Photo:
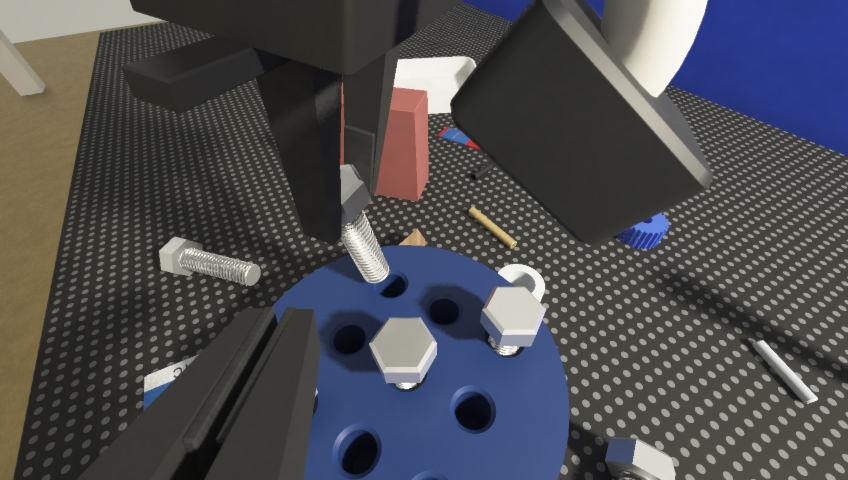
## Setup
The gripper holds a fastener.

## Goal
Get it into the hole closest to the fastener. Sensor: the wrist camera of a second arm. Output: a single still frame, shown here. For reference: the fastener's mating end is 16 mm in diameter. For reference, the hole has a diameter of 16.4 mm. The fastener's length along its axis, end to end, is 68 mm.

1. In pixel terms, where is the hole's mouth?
(390, 283)
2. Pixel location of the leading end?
(376, 272)
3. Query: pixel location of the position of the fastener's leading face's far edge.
(374, 262)
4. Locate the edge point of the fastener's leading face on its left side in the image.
(364, 275)
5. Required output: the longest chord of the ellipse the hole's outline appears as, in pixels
28
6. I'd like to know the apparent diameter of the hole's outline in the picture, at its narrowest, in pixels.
23
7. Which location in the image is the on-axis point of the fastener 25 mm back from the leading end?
(362, 245)
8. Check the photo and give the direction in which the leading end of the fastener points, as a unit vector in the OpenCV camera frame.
[0.18, 0.62, 0.76]
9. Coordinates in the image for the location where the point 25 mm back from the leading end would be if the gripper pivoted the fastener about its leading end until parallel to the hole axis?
(370, 242)
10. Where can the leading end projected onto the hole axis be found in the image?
(389, 276)
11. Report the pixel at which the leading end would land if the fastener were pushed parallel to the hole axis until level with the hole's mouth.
(377, 279)
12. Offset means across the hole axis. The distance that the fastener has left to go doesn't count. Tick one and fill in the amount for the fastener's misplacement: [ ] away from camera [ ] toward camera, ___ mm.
Away from camera, 4 mm
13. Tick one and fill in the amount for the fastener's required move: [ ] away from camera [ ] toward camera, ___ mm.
Toward camera, 4 mm
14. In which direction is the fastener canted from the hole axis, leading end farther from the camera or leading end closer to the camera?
farther
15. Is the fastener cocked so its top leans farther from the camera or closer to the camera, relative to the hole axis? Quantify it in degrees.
2 deg closer
